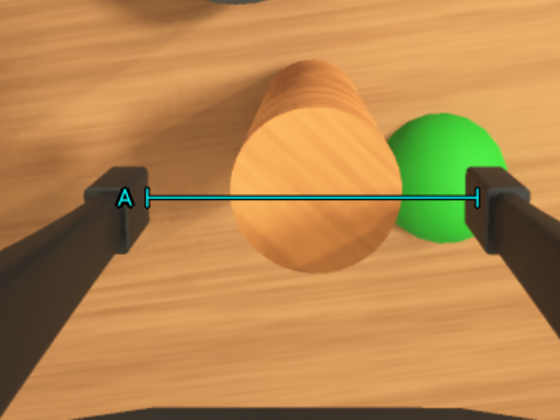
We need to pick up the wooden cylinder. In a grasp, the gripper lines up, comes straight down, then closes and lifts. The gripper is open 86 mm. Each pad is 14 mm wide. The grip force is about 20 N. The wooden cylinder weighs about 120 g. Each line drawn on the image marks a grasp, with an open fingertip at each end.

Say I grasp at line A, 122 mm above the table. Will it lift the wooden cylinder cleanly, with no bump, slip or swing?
No.
